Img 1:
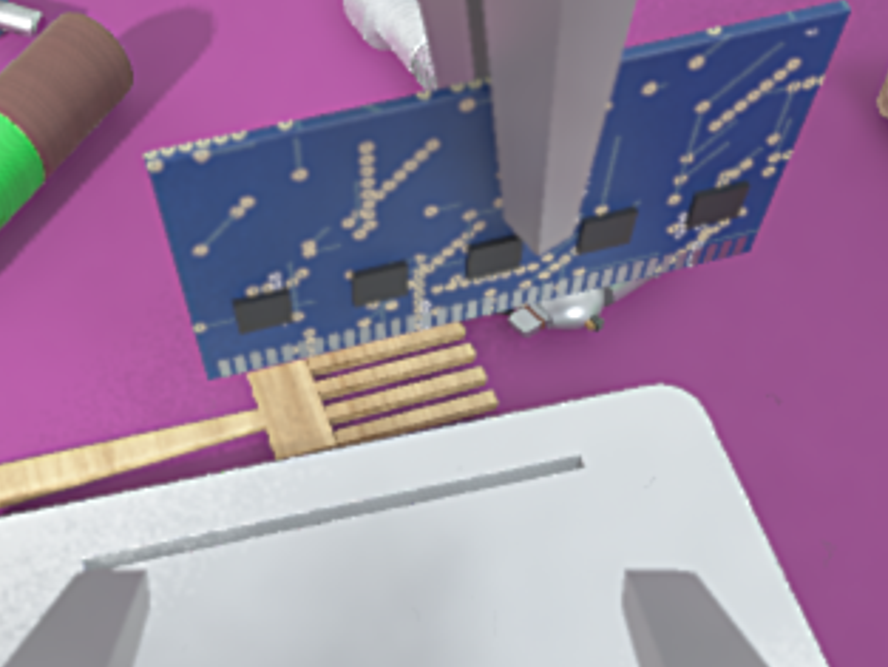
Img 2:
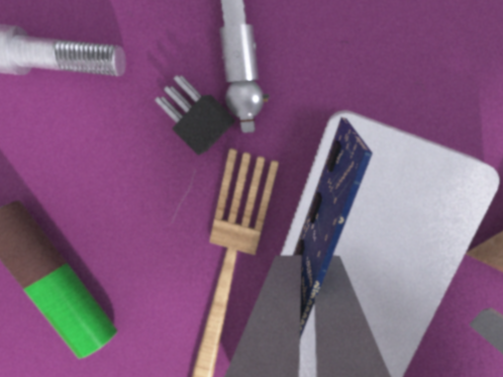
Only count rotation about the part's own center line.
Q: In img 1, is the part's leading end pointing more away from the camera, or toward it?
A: Away
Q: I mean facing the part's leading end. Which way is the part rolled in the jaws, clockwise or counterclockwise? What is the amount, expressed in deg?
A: Counterclockwise, 18 deg
